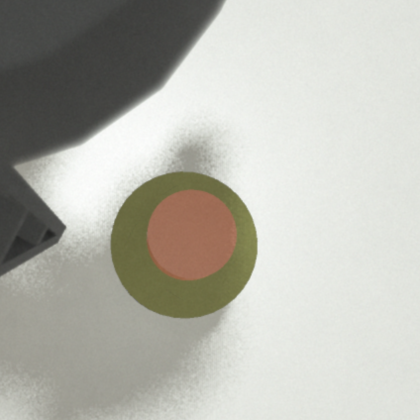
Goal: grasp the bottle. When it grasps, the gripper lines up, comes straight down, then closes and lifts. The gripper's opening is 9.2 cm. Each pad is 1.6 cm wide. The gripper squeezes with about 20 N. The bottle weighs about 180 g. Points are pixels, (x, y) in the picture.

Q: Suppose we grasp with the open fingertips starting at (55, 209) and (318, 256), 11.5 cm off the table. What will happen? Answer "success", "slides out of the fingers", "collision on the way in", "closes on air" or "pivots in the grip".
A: success
